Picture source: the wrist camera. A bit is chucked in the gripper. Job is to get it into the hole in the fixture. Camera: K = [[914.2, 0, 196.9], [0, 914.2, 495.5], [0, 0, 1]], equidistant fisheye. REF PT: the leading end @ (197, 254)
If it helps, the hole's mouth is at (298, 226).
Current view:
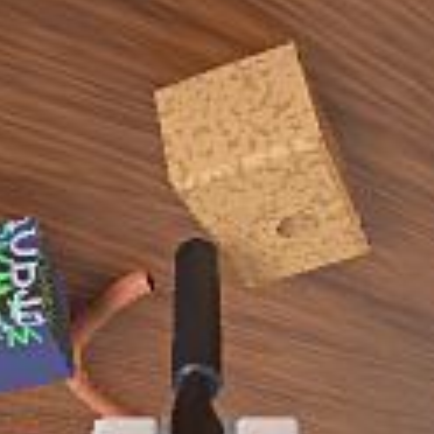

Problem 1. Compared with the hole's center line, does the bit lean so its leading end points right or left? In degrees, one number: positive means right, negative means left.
+3.7
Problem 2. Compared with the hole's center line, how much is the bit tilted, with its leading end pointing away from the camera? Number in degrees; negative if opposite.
+26.0
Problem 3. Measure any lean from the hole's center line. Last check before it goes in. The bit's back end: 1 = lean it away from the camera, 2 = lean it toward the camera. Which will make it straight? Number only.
1
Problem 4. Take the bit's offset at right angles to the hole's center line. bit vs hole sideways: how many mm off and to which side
19.3 mm, left
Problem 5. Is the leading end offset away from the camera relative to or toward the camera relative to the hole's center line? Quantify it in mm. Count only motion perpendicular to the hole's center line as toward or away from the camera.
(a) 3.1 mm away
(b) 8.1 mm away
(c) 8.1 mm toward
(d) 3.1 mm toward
c
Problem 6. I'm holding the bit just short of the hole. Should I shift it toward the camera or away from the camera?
I should shift it away from the camera.
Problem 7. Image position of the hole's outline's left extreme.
(277, 230)
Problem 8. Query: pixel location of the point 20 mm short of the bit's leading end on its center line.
(197, 320)
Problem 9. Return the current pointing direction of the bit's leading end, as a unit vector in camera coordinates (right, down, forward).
[0.00, -0.74, 0.67]
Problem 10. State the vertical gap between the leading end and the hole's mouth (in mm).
6.7
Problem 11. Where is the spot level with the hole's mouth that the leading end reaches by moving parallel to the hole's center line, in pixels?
(191, 223)
